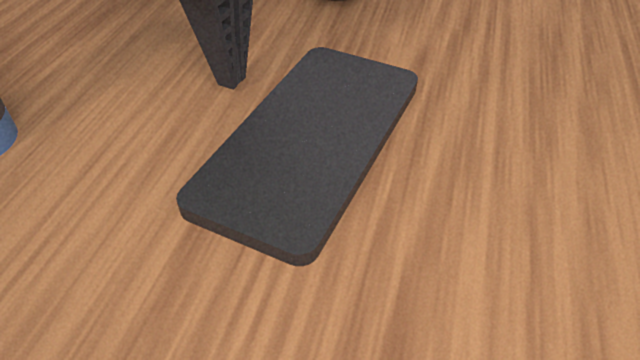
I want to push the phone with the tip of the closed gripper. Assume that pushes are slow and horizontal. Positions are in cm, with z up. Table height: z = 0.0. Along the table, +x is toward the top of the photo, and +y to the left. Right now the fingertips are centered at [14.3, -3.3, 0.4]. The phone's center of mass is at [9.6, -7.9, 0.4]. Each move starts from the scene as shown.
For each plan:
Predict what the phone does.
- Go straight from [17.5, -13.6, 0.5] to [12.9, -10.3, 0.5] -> It slides along with almost no turn.
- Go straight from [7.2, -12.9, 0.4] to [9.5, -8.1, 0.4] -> It slides along with almost no turn.
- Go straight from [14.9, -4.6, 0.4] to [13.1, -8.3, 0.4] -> It slides, and turns clockwise by about 15° (seen from above).
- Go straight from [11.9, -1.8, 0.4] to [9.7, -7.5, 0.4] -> It slides along with almost no turn.
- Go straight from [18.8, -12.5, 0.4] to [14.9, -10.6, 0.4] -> It slides along with almost no turn.
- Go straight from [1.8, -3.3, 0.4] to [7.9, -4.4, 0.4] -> It slides, and turns clockwise by about 15° (seen from above).
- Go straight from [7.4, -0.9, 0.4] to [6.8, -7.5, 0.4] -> It slides, and turns counterclockwise by about 30° (seen from above).
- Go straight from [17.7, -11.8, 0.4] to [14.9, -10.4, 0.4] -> It slides along with almost no turn.
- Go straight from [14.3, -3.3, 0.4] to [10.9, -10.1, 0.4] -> It slides, and turns clockwise by about 30° (seen from above).
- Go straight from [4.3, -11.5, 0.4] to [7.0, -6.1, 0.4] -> It slides, and turns clockwise by about 25° (seen from above).
